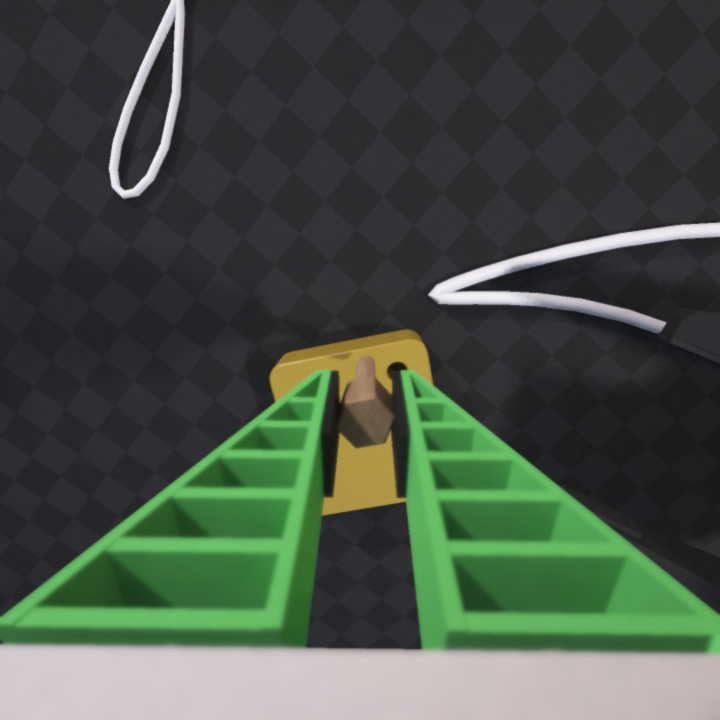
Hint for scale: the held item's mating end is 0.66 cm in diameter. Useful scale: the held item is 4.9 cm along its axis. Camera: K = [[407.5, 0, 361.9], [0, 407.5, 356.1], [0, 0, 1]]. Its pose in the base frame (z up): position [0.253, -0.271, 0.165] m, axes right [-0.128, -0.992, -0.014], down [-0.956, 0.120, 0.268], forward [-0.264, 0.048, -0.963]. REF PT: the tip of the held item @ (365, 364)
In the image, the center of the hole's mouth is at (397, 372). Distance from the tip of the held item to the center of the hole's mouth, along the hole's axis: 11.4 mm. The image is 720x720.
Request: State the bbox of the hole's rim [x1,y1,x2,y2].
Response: [386, 362, 408, 382]

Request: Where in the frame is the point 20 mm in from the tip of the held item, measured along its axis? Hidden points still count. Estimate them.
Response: (365, 383)

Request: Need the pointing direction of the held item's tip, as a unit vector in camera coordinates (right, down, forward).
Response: [0.01, -0.26, 0.96]

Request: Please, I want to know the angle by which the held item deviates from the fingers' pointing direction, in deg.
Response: 9.9

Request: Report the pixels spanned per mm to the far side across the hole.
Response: 2.5

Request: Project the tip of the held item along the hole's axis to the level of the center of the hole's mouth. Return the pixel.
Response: (366, 355)

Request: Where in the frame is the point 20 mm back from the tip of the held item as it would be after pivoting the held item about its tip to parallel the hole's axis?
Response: (365, 383)

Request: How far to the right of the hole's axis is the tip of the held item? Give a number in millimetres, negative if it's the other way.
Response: -11.0

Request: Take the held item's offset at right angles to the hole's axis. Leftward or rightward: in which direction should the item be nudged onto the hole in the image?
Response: Rightward

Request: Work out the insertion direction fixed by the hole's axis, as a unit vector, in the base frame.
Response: [0.00, 0.00, -1.00]

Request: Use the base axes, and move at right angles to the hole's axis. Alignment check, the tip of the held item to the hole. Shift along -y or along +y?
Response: -y

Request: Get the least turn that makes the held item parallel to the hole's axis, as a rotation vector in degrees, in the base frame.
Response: [0, 0, 0]

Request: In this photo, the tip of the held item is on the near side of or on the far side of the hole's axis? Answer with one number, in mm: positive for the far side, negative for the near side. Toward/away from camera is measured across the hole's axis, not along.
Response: -8.0

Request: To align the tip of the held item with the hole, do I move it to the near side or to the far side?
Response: far side

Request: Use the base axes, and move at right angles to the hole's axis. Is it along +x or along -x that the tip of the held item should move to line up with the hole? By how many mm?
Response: 8.1 mm -x
